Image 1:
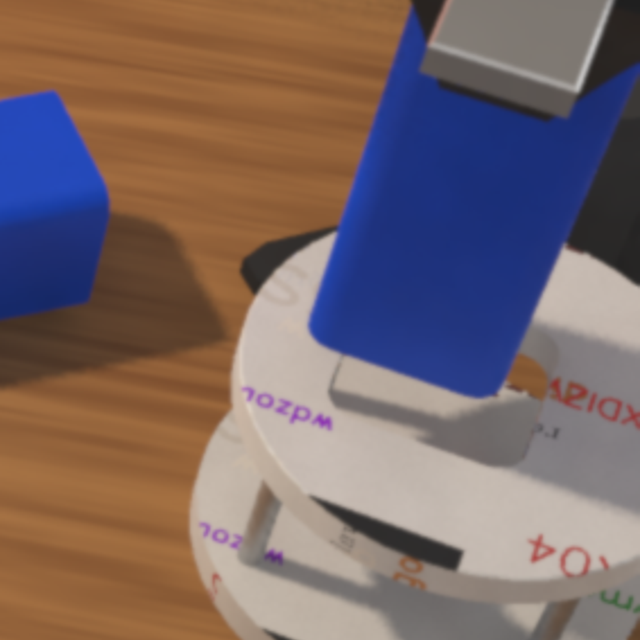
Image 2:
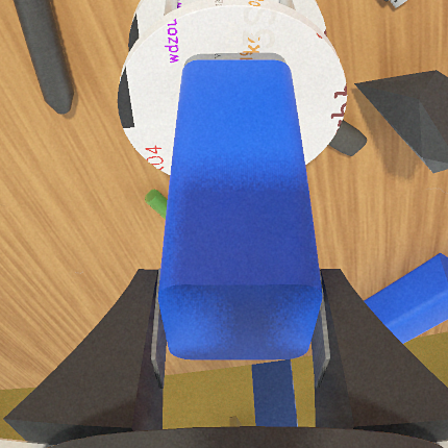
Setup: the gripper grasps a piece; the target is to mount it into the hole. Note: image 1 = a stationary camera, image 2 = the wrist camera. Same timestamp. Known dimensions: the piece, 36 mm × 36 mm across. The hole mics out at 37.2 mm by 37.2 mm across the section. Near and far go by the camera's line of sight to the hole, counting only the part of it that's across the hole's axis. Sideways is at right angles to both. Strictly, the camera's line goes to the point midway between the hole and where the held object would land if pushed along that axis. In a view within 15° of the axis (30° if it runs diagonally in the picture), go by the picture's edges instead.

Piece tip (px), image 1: [424, 302]
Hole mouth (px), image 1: [444, 372]
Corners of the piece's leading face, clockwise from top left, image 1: [356, 204], [546, 266], [495, 407], [299, 339]
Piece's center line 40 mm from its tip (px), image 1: [479, 156]
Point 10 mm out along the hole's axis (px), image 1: [458, 337]
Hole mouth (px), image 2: [235, 94]
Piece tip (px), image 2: [236, 103]
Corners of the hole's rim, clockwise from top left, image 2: [182, 54], [287, 52], [281, 131], [187, 134]
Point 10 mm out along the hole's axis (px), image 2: [236, 111]
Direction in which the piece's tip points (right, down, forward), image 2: [0.00, -0.78, 0.62]
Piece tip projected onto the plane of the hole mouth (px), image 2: [233, 77]
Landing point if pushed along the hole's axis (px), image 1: [402, 359]
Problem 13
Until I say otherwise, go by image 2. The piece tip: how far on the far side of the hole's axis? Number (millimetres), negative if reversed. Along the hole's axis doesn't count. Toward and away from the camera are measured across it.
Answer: -8
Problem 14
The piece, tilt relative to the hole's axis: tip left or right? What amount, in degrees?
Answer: Right, 3°
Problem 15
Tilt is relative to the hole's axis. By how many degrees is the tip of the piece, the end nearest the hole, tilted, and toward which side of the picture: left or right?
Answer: 3° to the right
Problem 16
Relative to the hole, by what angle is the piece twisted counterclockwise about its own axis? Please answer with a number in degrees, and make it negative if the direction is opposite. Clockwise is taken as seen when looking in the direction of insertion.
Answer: 0
